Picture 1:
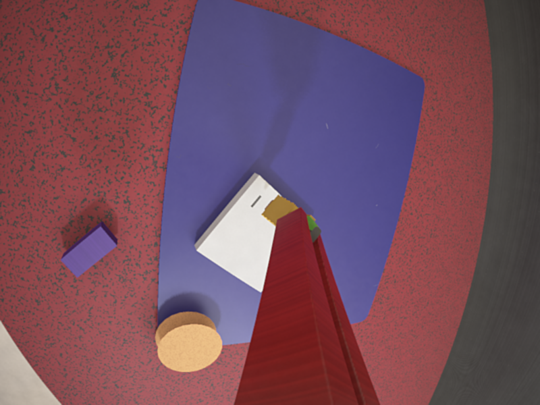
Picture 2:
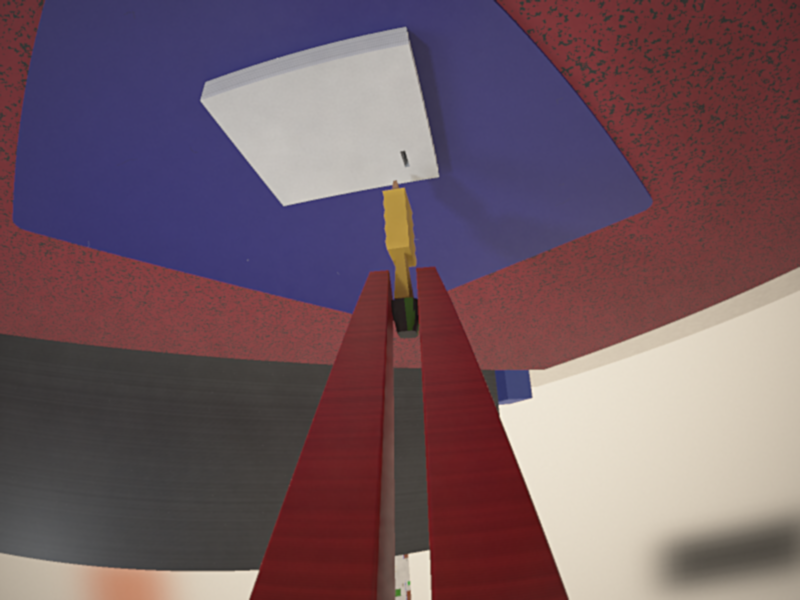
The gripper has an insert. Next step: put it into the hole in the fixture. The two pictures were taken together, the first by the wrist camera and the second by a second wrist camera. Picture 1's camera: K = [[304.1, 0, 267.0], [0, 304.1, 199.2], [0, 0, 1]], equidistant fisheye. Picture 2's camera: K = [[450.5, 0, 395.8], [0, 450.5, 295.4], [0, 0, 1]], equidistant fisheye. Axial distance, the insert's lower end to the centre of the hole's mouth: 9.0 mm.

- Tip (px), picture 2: (396, 185)
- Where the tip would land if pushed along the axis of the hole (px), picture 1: (263, 201)
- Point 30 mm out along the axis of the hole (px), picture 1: (274, 214)
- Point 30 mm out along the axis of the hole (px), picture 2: (411, 228)
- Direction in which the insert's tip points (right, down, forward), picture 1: [-0.41, -0.26, 0.87]
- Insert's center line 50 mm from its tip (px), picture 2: (406, 314)
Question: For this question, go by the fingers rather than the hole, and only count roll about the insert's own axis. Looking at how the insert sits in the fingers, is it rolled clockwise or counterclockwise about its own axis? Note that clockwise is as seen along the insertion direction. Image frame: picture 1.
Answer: Counterclockwise
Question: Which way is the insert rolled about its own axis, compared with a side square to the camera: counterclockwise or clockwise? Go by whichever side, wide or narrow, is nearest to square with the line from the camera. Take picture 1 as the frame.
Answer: Clockwise
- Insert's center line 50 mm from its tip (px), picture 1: (307, 230)
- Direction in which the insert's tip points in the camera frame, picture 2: [-0.06, -0.93, 0.35]
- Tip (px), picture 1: (268, 204)
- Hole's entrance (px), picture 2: (405, 159)
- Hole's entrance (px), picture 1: (256, 201)
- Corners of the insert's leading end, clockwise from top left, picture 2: (393, 180), (396, 180), (400, 190), (397, 191)
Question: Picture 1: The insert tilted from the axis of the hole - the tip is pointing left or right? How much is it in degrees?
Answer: Left, 1 deg
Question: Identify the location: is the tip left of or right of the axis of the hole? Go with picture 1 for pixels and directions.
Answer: Right
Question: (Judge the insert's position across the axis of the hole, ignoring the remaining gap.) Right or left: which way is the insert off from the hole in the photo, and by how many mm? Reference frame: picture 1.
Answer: Right, 6 mm
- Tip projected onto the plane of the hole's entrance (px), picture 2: (395, 166)
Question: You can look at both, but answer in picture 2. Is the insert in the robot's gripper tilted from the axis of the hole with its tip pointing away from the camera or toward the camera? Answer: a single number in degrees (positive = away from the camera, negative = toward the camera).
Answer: -1
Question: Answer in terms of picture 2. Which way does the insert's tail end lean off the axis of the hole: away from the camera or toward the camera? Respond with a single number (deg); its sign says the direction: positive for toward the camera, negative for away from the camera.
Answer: -1
